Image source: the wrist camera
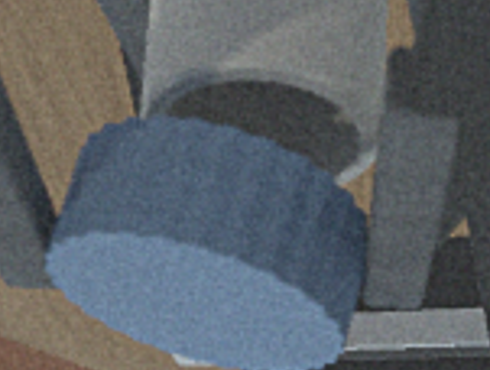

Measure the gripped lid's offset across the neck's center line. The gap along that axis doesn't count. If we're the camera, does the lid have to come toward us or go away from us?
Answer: toward us
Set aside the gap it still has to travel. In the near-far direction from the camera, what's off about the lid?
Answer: It's too far from the camera.
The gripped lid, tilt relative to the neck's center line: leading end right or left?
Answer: right
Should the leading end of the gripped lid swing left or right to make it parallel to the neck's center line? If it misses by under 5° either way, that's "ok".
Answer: left
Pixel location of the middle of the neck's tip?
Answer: (261, 139)
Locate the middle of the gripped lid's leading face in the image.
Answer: (226, 205)
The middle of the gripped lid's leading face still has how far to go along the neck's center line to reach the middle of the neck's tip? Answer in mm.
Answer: 8.1 mm
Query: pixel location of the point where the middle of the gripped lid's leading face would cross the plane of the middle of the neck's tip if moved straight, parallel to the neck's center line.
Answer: (231, 143)
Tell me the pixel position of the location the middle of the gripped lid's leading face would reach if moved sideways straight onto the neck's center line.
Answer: (257, 202)
